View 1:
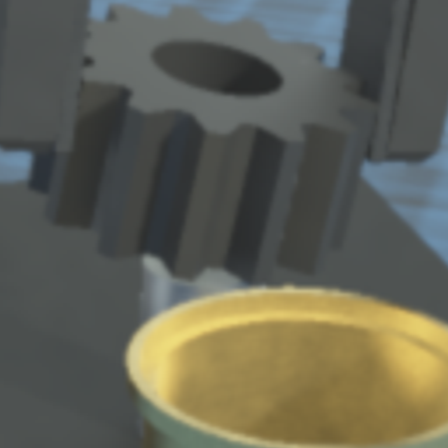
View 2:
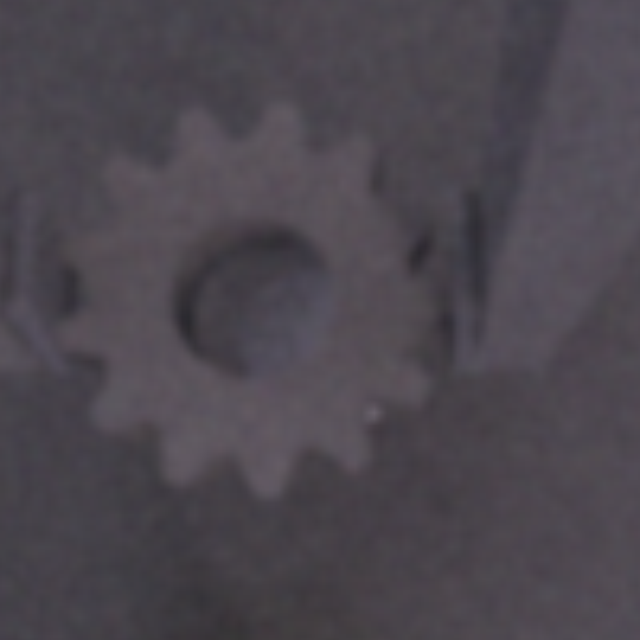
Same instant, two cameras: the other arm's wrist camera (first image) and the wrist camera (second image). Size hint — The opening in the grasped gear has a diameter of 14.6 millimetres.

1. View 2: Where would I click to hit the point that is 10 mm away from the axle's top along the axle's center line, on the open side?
[285, 313]
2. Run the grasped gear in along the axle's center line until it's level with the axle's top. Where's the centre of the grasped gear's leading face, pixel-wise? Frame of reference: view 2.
[279, 334]
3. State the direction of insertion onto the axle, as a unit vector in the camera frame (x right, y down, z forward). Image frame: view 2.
[0.13, 0.18, 0.97]
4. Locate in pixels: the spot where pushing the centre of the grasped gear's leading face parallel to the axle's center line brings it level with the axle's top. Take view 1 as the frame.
[182, 263]
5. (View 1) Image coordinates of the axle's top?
[205, 261]
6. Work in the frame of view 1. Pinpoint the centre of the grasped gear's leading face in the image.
[185, 207]
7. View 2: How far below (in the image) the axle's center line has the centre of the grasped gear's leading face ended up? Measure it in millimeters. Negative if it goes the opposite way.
-0.2
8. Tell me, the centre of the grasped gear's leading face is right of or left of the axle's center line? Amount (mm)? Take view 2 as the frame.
Left, 2.6 mm
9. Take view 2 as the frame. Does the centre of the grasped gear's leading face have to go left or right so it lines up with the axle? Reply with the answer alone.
Right
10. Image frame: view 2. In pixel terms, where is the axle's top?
[304, 335]
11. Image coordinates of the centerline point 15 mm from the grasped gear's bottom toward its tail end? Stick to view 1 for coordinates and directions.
[214, 82]
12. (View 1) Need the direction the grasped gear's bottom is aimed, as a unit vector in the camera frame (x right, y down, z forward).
[-0.21, 0.91, 0.35]
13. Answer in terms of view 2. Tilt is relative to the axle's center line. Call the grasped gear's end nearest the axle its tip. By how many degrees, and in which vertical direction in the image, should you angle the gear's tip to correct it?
6° down
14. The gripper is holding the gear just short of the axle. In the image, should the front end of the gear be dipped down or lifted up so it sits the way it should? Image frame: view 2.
down
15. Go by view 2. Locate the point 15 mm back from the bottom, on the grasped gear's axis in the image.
[254, 299]
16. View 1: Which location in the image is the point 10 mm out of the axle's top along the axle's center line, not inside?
[209, 177]
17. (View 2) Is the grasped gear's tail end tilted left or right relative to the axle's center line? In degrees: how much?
Right, 8°
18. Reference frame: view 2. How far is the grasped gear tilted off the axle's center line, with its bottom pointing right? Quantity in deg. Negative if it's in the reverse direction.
-8
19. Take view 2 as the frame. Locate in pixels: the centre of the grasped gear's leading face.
[266, 319]
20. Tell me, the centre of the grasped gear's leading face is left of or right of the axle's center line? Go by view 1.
Left
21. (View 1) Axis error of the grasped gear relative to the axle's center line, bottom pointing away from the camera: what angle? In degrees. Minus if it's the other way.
3
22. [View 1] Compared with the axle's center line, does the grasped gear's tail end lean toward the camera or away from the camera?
Toward
